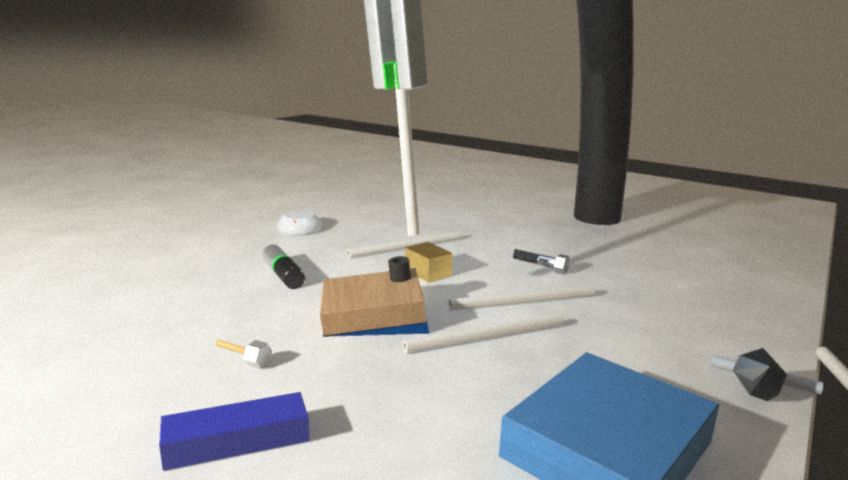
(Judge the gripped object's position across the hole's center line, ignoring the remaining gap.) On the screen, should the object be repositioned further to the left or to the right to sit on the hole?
It should be repositioned further to the left.

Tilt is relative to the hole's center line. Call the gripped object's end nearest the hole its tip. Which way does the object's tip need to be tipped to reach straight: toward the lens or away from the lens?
Away from the lens, by 12°.

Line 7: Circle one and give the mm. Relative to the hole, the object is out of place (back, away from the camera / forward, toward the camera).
Forward, toward the camera, 4.4 mm

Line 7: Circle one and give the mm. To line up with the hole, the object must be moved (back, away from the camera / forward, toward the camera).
Back, away from the camera, 4.4 mm

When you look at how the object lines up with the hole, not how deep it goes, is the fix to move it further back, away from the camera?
Yes
